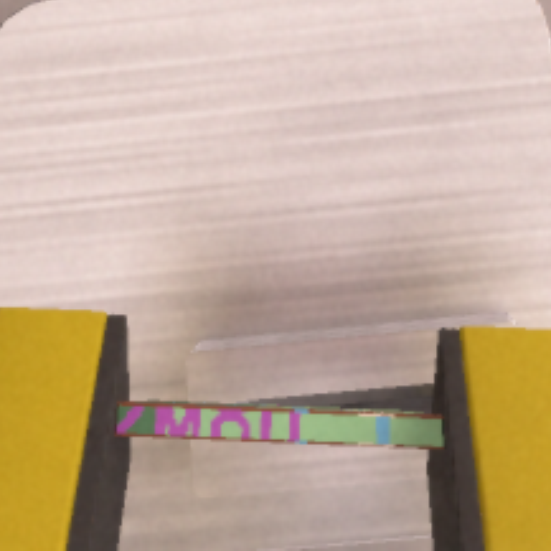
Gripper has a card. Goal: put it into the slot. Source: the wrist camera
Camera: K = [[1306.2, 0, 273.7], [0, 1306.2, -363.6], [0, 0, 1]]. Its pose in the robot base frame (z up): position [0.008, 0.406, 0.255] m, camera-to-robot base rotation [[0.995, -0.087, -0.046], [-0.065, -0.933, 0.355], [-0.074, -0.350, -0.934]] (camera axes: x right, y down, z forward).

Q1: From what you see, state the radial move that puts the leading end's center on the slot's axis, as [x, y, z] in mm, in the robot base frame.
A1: [7.0, -2.1, 0.0]
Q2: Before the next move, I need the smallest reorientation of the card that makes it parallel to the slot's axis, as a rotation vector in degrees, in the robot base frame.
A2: [9, -5, 0]
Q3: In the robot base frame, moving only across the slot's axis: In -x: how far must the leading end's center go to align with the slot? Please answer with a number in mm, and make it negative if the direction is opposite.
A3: -7.0
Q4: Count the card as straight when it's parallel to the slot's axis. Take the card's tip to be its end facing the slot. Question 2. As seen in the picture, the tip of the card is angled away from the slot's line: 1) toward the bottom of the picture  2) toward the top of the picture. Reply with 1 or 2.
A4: 1
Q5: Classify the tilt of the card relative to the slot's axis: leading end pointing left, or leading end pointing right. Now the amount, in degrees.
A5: 4° left
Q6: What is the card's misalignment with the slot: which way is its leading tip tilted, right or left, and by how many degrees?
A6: Left, 4 degrees
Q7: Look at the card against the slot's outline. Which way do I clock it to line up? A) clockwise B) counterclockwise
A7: B
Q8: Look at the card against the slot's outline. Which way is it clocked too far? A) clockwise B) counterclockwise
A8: A
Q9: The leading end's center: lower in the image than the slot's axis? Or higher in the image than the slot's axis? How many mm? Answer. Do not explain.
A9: 1.6 mm higher
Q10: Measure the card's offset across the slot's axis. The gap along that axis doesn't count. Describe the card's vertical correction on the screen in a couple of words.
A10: Move it down
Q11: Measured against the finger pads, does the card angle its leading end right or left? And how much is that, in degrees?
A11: 0°
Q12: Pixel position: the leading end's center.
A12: (279, 418)
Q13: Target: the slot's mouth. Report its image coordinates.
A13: (358, 408)
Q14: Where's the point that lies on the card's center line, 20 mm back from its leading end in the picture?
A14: (279, 422)
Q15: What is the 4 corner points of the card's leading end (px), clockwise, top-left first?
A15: (152, 400), (407, 411), (407, 437), (151, 426)
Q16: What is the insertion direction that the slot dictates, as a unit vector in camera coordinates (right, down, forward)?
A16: [0.07, 0.35, 0.93]
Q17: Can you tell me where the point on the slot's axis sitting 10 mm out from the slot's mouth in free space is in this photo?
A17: (356, 429)
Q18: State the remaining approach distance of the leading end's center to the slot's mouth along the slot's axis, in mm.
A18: Hard to tell from nearly end-on: roughly 12 to 29 mm. A side view would settle it.
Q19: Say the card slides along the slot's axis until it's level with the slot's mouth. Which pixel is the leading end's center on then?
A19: (289, 389)
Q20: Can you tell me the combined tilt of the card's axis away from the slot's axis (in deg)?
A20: 10
